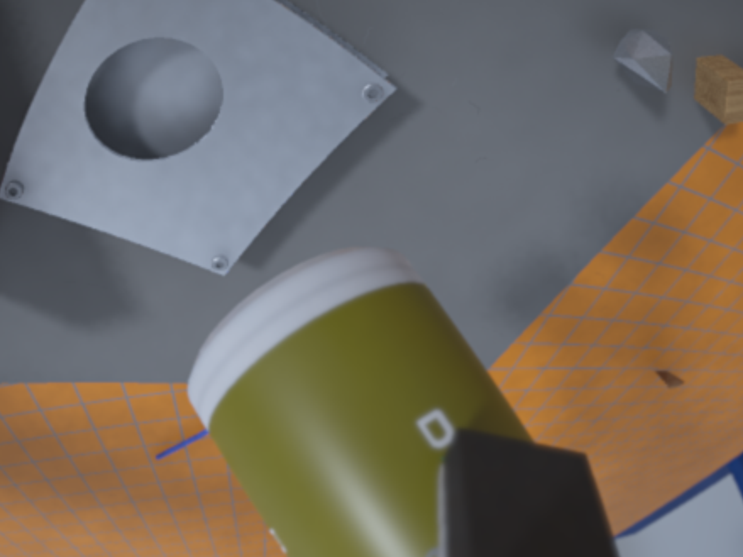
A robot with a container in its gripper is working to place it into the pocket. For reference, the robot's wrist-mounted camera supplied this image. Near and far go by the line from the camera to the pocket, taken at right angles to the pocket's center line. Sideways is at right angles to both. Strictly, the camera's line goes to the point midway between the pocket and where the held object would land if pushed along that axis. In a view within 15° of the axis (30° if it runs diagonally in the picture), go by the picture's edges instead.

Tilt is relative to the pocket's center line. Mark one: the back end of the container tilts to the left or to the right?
right
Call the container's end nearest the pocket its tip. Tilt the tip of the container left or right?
Right
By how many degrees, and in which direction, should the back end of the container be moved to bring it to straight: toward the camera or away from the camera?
13°, toward the camera
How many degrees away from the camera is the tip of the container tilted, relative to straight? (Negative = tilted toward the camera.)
-13°
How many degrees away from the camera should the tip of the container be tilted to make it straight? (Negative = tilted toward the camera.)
13°
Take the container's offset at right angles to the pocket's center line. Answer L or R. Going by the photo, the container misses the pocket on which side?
R
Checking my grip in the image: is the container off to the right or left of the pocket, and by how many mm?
Right, 32 mm
